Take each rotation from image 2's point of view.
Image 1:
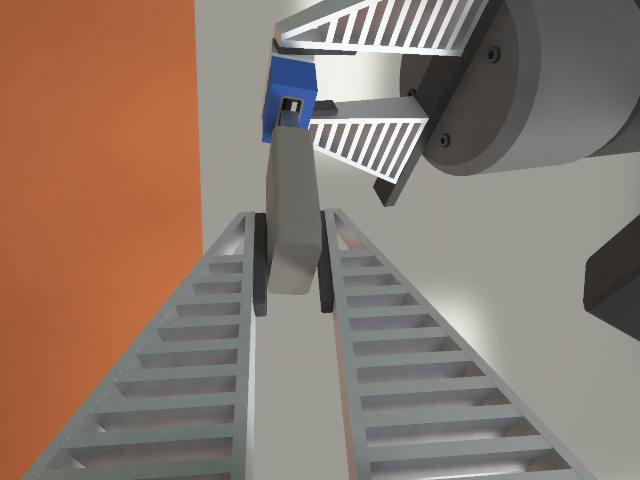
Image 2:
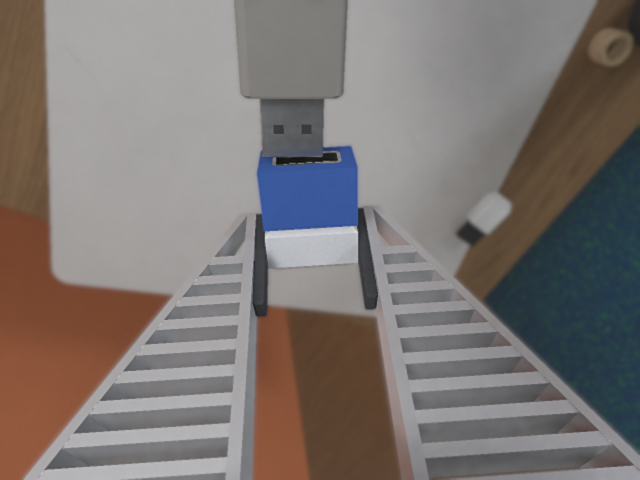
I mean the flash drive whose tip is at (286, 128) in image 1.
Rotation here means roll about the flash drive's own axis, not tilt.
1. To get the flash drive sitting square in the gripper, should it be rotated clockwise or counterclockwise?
counterclockwise
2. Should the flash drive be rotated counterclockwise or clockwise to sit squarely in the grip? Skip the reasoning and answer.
counterclockwise
